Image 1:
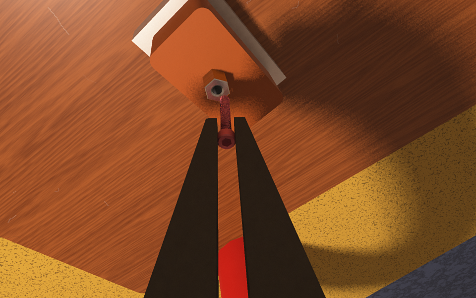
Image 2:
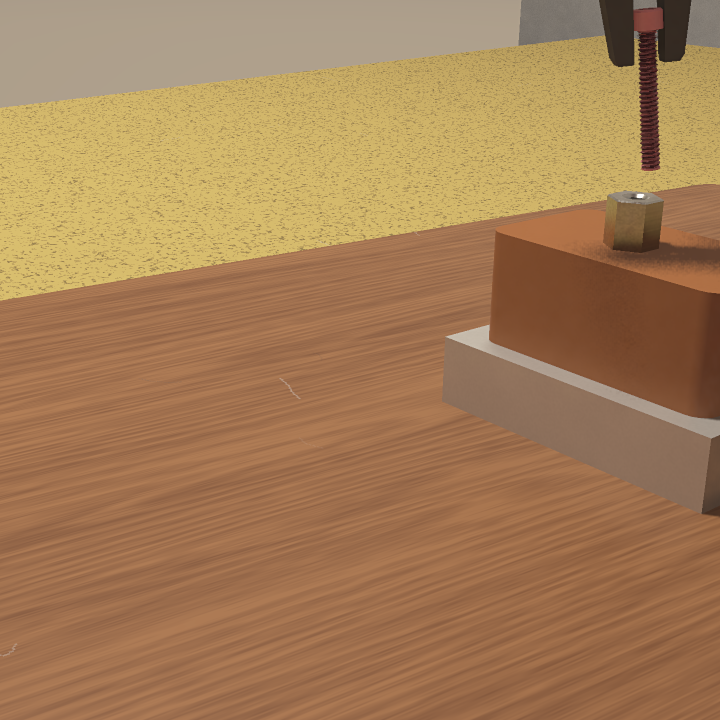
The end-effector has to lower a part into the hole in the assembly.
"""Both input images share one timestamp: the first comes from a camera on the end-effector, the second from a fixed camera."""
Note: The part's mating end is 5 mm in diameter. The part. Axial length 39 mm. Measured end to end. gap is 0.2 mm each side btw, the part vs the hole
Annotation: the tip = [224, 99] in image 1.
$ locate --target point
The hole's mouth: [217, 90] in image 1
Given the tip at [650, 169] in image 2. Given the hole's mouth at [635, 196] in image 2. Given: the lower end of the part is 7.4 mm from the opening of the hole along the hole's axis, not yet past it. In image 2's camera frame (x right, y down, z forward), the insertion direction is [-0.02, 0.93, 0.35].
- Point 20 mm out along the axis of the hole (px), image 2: [643, 118]
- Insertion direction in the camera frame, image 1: [-0.17, -0.60, 0.78]
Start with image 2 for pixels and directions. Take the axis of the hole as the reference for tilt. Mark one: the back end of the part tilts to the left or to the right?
left
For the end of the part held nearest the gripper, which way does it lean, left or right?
left
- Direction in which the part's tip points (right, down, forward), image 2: [0.10, 0.94, 0.32]
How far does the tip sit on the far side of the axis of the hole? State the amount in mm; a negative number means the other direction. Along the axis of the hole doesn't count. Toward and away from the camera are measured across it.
-1
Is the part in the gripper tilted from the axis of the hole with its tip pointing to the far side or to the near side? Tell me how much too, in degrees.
1° to the near side
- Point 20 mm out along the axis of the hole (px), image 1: [222, 109]
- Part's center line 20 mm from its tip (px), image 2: [648, 89]
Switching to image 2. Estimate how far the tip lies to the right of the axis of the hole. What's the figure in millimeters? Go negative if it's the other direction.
3
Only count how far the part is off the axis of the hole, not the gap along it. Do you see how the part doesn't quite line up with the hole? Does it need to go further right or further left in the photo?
It needs to go further left.
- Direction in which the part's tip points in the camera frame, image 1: [-0.05, -0.58, 0.81]
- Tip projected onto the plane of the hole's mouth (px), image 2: [647, 198]
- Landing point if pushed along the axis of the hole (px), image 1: [222, 92]
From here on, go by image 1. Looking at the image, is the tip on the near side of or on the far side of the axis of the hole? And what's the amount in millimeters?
2 mm to the far side
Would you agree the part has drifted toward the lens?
No
